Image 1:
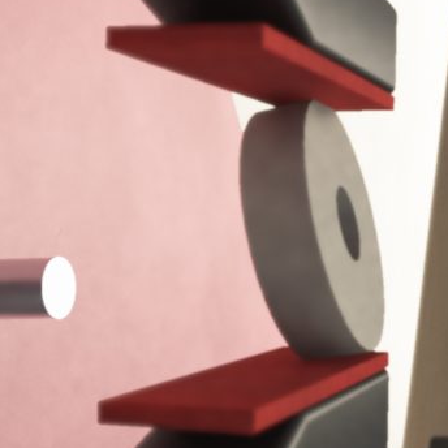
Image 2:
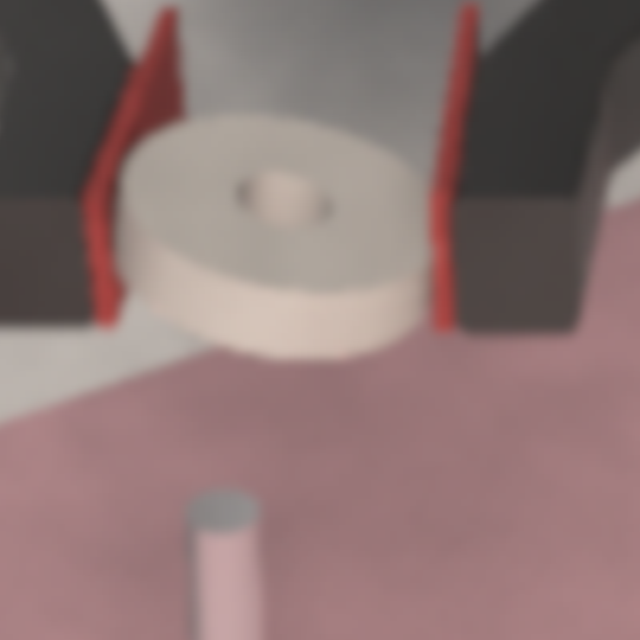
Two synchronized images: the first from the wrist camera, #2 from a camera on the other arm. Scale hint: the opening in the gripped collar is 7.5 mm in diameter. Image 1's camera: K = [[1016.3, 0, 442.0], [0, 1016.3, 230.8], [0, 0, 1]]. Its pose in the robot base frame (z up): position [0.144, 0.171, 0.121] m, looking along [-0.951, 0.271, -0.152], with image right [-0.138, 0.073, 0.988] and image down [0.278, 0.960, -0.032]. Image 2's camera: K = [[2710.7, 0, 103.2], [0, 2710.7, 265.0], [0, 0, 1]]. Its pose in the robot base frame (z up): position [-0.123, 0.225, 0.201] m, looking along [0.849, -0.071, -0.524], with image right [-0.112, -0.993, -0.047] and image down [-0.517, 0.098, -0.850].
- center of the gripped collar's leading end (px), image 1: x=288, y=236
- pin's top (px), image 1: x=59, y=287
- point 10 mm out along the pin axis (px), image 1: x=153, y=285
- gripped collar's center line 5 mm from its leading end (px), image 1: x=337, y=225
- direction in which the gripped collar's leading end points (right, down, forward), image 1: [-0.97, 0.21, 0.14]
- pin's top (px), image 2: x=222, y=511
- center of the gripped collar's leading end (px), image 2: x=271, y=266
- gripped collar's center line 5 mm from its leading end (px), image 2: x=281, y=212
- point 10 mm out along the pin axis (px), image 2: x=219, y=411
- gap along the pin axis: 23.9 mm
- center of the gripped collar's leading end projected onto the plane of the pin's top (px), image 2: x=275, y=515
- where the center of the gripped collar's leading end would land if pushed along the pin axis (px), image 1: x=58, y=244
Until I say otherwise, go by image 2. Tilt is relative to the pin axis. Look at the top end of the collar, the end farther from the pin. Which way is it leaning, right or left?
Right
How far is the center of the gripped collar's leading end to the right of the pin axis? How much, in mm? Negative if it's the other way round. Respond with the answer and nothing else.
4.3
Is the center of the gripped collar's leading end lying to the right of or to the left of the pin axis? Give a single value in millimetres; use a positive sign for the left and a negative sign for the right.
-4.3
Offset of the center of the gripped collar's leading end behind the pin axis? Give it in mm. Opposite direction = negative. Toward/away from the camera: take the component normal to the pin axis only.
-0.7
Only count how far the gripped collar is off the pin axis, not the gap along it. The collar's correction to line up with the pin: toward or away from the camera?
Away
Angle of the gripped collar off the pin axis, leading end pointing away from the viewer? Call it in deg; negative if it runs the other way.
2
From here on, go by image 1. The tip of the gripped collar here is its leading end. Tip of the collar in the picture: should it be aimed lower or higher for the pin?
higher
